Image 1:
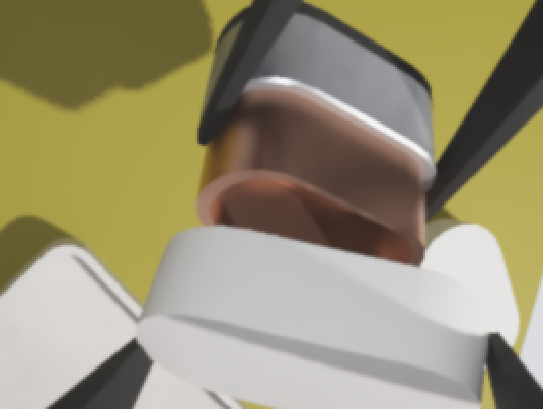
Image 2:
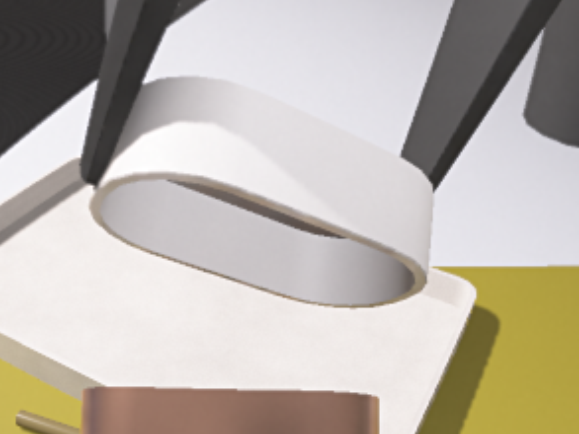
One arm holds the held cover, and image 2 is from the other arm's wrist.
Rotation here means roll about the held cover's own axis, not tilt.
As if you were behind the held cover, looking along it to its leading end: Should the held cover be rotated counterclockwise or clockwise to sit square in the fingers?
Counterclockwise
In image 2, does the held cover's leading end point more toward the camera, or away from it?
Toward
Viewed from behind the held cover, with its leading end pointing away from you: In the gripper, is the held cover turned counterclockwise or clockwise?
Clockwise
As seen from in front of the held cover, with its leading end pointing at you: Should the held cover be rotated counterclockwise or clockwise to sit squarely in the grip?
Clockwise
